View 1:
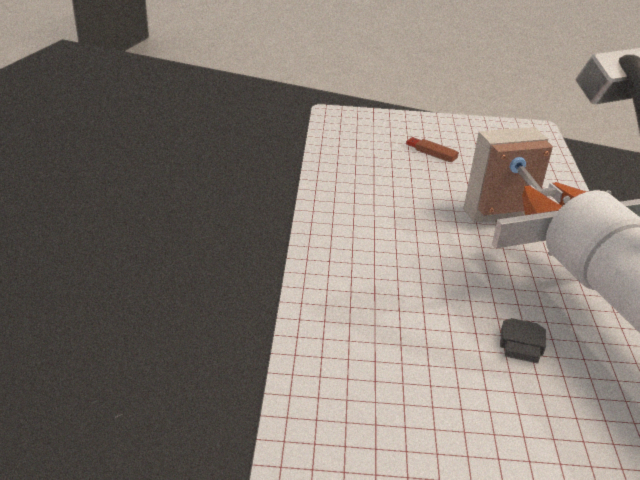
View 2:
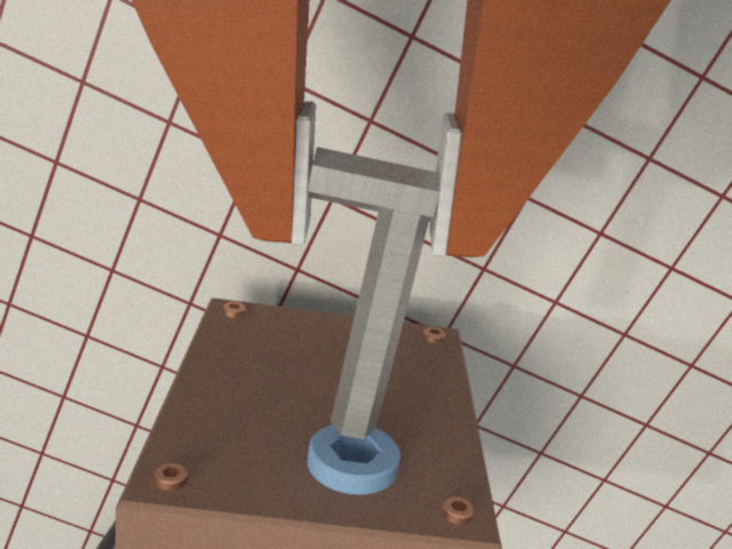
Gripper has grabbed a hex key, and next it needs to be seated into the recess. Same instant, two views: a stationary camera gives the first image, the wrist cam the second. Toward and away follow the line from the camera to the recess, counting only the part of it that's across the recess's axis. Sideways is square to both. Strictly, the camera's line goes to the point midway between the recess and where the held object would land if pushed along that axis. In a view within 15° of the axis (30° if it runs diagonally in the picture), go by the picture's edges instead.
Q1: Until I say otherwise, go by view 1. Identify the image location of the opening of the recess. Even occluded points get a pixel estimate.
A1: (518, 166)
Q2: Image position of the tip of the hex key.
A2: (520, 169)
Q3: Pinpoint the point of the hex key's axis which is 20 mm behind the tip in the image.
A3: (530, 182)
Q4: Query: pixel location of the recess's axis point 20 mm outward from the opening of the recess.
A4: (531, 178)
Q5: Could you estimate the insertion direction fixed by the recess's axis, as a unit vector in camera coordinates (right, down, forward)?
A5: [-0.25, -0.57, 0.78]
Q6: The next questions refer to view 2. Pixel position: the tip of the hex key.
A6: (352, 427)
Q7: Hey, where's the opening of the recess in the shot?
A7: (355, 447)
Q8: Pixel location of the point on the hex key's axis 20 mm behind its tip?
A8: (383, 301)
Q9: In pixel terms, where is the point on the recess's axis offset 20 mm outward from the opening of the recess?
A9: (375, 321)
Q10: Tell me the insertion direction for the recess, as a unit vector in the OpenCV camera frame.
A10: [-0.14, 0.90, 0.41]
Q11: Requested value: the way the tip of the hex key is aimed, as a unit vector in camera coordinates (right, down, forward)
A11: [-0.21, 0.90, 0.38]
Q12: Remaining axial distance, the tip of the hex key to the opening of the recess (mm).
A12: 2.1 mm
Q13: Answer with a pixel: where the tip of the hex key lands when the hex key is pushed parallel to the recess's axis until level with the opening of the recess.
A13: (350, 440)
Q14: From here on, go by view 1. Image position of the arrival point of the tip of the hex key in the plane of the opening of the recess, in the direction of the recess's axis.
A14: (519, 167)
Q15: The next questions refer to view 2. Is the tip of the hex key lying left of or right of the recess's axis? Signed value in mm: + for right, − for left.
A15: -0.8
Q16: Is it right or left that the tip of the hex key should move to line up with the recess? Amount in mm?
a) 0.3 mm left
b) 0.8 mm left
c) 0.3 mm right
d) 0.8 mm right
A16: d
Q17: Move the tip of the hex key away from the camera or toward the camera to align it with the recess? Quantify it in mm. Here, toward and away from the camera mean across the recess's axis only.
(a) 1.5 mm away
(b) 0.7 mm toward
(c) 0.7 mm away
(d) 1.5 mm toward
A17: d
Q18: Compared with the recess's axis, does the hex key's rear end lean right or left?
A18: Right
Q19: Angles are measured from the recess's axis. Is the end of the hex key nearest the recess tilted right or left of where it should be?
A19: left
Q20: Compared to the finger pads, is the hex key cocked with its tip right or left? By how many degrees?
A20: 8° left
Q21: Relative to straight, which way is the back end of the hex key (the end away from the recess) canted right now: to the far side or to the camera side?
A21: Far side
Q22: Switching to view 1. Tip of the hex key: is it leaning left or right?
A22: Right.
